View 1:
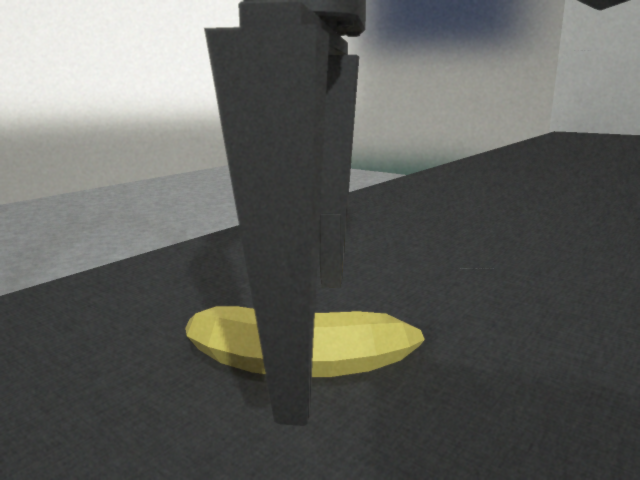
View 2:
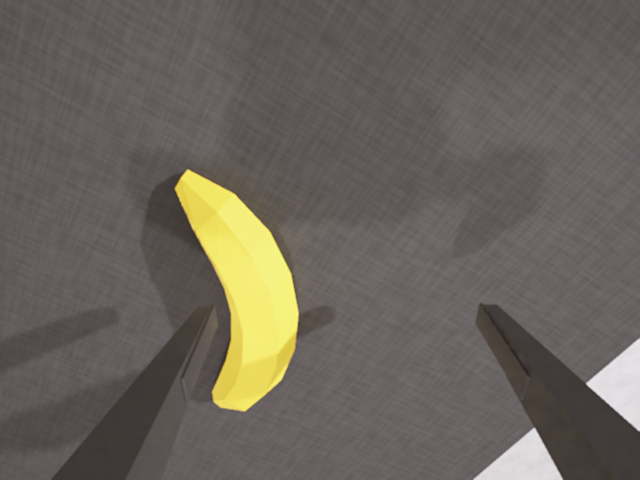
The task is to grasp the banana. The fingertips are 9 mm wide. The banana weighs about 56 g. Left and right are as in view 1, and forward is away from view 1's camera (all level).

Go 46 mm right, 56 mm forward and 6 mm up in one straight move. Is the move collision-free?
Yes.
